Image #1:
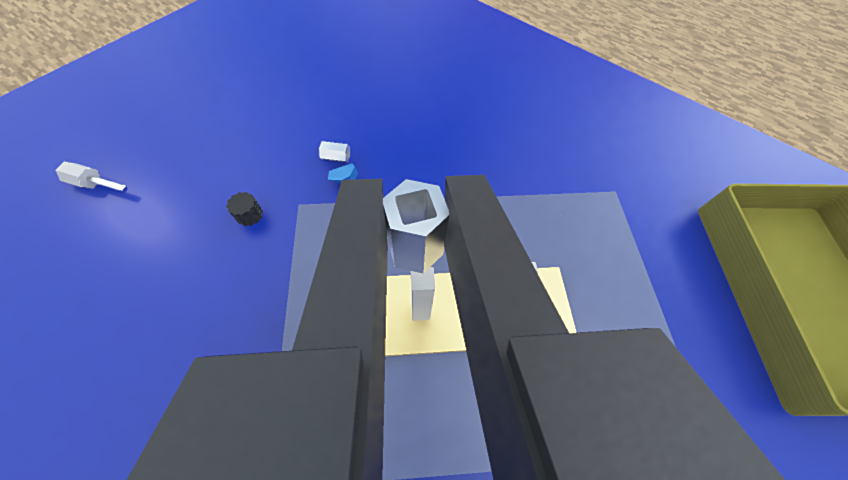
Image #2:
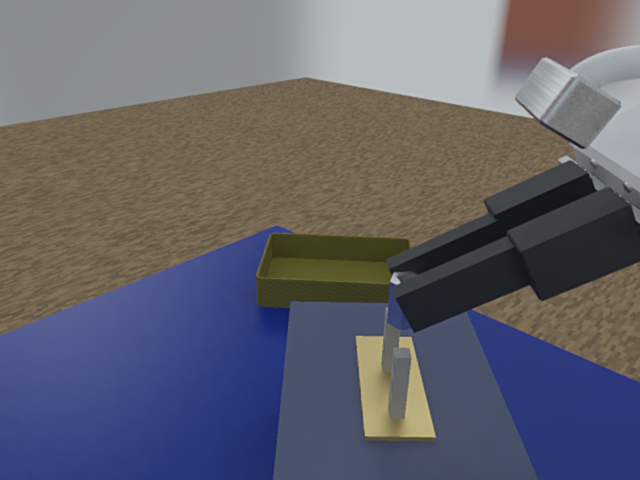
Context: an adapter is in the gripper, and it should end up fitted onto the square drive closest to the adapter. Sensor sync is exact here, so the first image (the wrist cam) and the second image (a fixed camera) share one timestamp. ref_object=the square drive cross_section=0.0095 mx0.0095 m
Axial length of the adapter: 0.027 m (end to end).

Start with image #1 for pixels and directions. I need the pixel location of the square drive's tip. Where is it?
(422, 278)
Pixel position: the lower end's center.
(415, 248)
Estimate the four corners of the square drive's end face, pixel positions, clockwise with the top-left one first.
(410, 268), (433, 267), (435, 289), (411, 290)
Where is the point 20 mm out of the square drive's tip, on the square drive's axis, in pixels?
(424, 257)
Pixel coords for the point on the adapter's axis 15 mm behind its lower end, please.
(415, 227)
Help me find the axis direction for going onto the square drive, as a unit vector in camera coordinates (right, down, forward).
[-0.03, 0.46, 0.89]
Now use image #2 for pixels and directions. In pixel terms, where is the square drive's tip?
(402, 352)
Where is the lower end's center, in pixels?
(403, 321)
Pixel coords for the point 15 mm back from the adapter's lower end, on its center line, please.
(405, 298)
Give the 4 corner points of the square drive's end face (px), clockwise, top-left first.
(393, 347), (409, 347), (411, 358), (395, 357)
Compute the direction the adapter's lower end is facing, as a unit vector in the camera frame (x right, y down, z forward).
[-0.02, 0.90, 0.44]
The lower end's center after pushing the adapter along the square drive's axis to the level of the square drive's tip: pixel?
(400, 356)
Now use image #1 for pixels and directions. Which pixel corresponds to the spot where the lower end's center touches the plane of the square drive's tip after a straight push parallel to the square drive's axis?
(414, 274)
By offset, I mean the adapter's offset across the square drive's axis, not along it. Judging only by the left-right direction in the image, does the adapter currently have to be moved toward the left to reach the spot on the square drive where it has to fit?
No
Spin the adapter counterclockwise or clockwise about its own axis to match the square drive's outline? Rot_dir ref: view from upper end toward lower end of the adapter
clockwise
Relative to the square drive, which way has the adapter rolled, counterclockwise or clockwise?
counterclockwise
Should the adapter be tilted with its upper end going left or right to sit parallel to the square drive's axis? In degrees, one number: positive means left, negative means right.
0
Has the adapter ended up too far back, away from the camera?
Yes
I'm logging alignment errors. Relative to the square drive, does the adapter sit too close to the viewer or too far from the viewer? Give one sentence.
It sits too far from the viewer.
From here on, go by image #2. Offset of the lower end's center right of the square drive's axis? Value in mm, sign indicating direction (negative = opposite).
-1
